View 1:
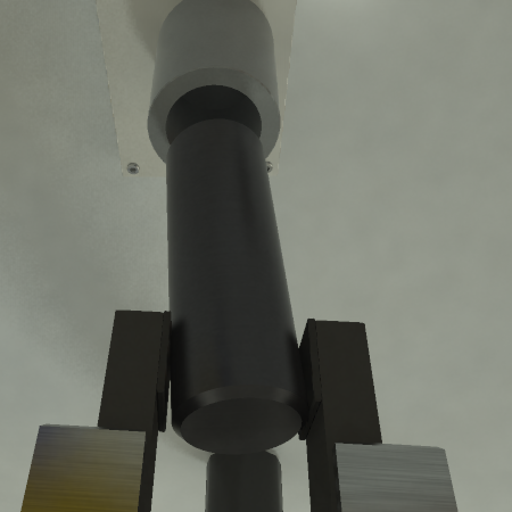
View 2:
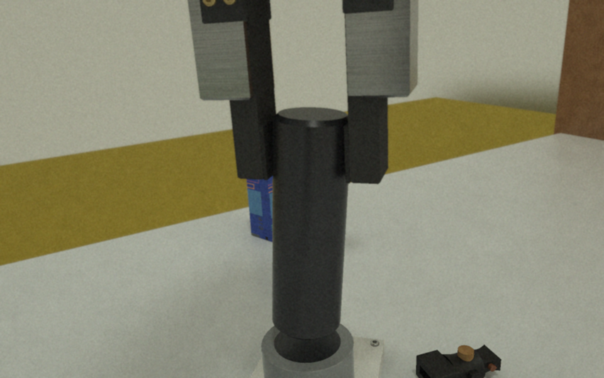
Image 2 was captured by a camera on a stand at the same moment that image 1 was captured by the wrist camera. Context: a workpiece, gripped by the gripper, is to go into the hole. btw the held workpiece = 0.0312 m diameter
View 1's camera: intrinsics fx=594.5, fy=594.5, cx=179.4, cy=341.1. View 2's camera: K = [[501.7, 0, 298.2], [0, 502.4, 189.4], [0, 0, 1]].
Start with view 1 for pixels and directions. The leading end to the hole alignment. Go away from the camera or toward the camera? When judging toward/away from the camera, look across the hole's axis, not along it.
toward
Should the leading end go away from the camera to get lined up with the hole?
no
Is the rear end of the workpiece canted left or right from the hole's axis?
right
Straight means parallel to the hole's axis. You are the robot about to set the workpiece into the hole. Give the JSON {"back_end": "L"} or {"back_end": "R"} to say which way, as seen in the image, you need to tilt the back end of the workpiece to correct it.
{"back_end": "L"}
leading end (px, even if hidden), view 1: (214, 158)
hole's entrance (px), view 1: (213, 129)
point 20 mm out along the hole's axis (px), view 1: (212, 169)
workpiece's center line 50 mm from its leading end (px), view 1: (226, 275)
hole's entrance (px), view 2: (307, 341)
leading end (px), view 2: (306, 321)
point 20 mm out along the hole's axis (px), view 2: (305, 304)
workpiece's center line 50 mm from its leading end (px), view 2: (309, 220)
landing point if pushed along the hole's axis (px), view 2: (307, 344)
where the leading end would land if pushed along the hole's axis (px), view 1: (215, 135)
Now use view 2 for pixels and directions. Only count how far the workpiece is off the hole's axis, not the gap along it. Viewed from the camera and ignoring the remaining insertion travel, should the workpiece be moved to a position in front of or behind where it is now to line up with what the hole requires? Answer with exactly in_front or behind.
behind
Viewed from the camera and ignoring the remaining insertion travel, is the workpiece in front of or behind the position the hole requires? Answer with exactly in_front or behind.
in_front
